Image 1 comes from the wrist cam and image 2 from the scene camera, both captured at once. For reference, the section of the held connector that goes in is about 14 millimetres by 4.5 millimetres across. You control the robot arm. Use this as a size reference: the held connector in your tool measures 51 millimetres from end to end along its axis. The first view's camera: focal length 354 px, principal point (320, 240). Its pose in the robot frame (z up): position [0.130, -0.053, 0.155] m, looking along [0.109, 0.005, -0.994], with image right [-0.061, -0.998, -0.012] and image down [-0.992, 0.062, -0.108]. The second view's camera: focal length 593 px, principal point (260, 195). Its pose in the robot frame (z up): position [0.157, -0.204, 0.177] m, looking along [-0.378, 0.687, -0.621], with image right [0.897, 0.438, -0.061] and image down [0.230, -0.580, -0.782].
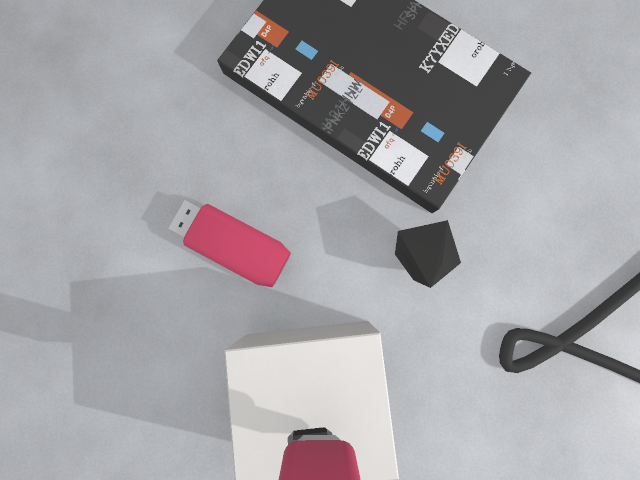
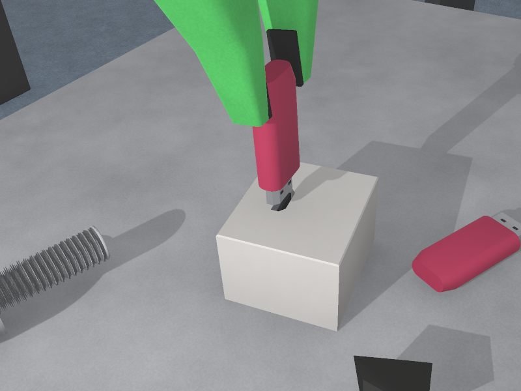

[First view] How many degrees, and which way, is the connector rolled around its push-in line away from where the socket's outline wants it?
6° clockwise.
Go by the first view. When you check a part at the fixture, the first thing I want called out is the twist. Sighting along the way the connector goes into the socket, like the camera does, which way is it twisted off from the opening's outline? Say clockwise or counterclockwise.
clockwise
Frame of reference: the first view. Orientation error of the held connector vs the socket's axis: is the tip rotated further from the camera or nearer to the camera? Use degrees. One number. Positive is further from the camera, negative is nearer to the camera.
-1
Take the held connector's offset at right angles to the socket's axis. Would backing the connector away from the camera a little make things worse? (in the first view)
No
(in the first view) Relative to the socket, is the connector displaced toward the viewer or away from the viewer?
Toward the viewer
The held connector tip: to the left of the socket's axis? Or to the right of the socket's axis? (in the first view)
right
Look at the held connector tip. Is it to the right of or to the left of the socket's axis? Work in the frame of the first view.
right
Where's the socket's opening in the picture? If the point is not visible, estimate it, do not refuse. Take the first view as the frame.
(309, 437)
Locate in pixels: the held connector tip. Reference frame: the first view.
(319, 442)
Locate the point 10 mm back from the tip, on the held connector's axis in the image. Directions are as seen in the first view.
(319, 458)
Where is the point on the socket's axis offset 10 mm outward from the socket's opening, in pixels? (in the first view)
(308, 452)
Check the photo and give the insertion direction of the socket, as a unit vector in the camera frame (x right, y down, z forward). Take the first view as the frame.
[0.01, 0.11, 0.99]
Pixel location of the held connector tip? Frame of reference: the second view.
(281, 194)
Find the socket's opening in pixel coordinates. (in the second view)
(284, 199)
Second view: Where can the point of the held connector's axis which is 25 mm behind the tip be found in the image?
(276, 138)
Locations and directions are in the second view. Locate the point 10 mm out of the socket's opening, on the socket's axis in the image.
(283, 178)
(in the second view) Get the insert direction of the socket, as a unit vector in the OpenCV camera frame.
[0.06, 0.78, 0.62]
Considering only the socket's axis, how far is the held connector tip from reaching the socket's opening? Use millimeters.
4.7 mm
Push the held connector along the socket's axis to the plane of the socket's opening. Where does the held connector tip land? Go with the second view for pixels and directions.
(281, 204)
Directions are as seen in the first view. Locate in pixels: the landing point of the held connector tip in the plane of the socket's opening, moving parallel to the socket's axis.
(319, 435)
